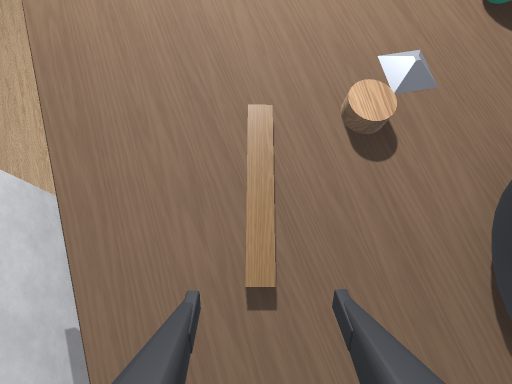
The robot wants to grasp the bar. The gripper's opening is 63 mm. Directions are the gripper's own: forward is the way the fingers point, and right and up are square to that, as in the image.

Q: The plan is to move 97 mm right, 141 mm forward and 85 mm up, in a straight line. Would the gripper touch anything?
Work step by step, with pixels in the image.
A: Path of the gripper's tip: (267, 298) to (376, 94)
Height above the table: 105 mm to 51 mm
Nothing is in the way.
Answer: No

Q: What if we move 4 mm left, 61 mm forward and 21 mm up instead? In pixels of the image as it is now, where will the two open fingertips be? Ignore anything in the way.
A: (206, 204) and (304, 204)

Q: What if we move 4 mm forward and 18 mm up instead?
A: (200, 262) and (336, 261)
